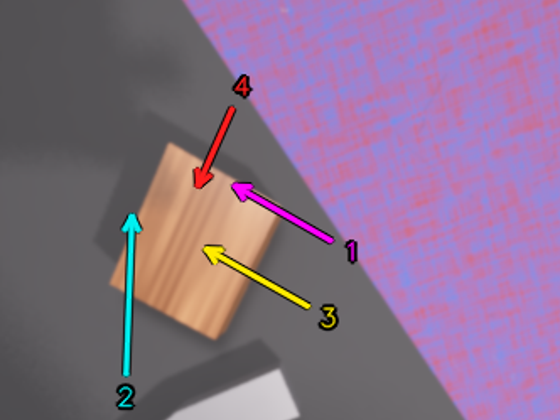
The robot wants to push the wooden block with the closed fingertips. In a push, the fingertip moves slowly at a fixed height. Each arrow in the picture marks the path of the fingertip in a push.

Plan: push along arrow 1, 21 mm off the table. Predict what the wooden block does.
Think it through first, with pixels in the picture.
The push goes from (330, 240) to (235, 186).
In the picture, it goes mostly left.
The center of mass is at (200, 246).
The push's line passes above the center of mass.
Pushing left, above the center of mass, turns it counterclockwise.
Answer: It slides, and turns counterclockwise by about 30° (seen from above).
